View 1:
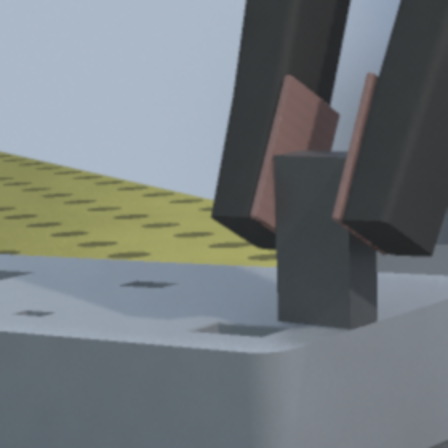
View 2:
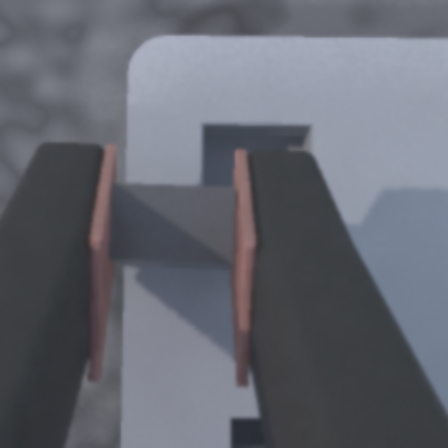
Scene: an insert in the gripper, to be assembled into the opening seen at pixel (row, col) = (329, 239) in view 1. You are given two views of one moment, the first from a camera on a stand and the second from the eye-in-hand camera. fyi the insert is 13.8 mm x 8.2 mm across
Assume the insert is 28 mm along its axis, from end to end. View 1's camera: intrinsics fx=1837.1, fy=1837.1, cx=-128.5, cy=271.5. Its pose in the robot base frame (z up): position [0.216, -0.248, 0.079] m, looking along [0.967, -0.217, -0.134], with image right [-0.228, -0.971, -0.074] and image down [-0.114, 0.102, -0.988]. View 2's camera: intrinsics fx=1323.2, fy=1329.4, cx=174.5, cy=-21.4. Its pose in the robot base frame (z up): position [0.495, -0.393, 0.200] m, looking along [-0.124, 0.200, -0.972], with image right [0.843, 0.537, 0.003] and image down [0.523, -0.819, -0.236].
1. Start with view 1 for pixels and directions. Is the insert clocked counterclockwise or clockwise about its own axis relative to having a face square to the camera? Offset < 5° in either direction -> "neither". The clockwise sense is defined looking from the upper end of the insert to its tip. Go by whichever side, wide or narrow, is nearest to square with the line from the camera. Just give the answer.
clockwise
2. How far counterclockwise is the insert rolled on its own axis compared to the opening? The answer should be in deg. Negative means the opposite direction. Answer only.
-1
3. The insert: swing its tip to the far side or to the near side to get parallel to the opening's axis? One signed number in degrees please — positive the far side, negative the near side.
-1
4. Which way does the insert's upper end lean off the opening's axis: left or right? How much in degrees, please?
right, 1°
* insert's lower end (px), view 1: (327, 321)
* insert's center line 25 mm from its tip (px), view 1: (324, 170)
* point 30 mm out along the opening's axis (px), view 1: (230, 148)
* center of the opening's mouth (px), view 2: (257, 158)
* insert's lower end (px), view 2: (177, 235)
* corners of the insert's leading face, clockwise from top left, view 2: (125, 201), (230, 205), (229, 269), (122, 265)
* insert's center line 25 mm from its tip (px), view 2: (172, 224)
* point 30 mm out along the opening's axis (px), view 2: (274, 130)
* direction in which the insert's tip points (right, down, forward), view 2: [0.02, 0.24, 0.97]
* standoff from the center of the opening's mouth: 0 mm
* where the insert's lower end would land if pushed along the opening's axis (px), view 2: (177, 235)
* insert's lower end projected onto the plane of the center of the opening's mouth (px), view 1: (327, 323)
